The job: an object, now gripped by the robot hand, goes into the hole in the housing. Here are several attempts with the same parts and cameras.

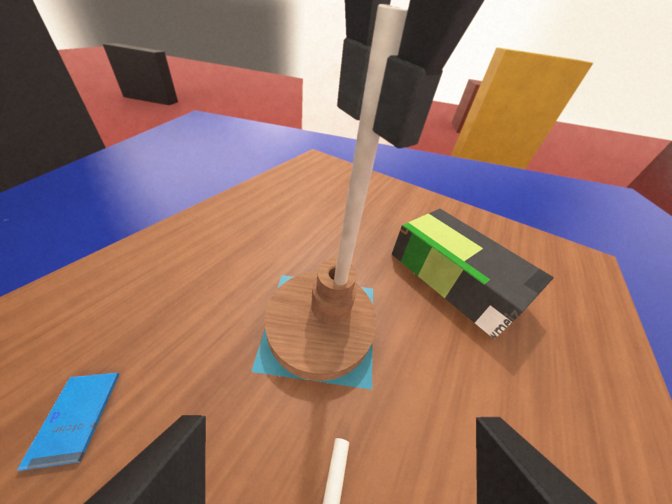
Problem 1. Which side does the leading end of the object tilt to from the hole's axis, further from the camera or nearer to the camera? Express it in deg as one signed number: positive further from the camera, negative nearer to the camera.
0
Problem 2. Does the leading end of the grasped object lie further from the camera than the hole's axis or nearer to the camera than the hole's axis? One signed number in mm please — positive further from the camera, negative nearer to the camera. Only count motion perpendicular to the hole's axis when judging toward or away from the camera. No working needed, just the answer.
-4
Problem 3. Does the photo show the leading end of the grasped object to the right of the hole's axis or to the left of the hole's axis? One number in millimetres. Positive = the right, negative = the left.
2
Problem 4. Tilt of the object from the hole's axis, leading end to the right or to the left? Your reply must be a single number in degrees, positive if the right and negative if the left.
0
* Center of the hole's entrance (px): (337, 273)
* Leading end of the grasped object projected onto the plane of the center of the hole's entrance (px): (340, 280)
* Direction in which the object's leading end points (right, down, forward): [-0.10, 0.67, 0.74]
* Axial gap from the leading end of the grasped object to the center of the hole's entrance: 0 mm

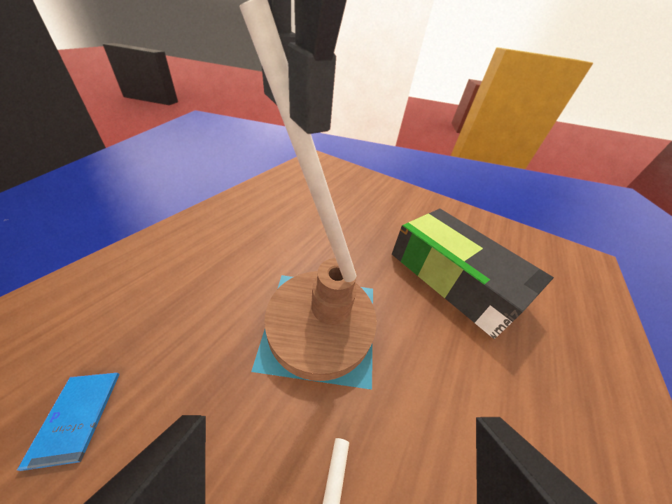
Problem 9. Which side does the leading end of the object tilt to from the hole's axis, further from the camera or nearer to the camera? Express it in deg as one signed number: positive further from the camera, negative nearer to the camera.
-1
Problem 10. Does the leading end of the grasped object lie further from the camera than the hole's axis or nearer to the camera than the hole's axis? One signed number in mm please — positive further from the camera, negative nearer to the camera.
-4
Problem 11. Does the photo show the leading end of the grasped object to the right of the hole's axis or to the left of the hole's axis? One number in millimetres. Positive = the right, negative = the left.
6
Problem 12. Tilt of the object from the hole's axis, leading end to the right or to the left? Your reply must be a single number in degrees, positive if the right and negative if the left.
21
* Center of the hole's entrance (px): (337, 273)
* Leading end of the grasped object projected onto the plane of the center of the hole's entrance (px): (348, 281)
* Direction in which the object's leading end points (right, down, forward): [0.26, 0.70, 0.66]
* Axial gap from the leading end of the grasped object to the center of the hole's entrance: 4 mm

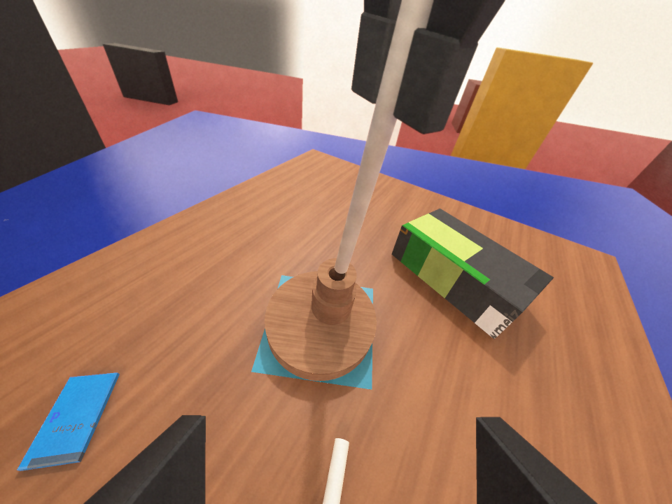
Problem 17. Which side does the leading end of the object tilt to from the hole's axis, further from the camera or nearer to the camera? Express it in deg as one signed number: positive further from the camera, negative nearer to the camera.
4
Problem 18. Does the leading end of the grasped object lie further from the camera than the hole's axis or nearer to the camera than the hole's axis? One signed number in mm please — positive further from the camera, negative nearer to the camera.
-1
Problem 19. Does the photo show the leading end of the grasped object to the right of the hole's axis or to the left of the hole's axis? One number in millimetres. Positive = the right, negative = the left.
1
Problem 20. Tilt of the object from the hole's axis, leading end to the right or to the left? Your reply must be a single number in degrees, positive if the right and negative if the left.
-3
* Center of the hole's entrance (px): (337, 273)
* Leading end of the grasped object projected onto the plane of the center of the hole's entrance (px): (339, 275)
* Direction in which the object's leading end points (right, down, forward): [-0.15, 0.61, 0.78]
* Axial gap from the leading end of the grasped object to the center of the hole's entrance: 6 mm

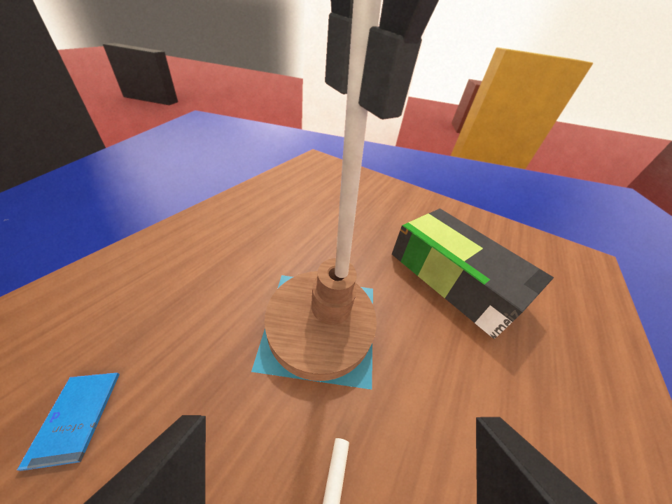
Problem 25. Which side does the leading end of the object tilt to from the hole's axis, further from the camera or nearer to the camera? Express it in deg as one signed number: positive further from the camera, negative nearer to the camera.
-4
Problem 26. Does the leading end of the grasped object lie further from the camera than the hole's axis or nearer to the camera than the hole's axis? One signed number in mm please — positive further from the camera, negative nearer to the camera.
-2
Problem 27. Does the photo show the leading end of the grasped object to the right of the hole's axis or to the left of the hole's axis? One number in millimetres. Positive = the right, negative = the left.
2
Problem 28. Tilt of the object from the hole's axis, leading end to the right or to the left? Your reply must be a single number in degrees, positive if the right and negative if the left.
4
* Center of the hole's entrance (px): (337, 273)
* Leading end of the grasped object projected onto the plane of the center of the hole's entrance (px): (340, 277)
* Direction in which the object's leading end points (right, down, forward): [-0.05, 0.73, 0.68]
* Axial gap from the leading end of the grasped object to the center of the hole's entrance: 4 mm
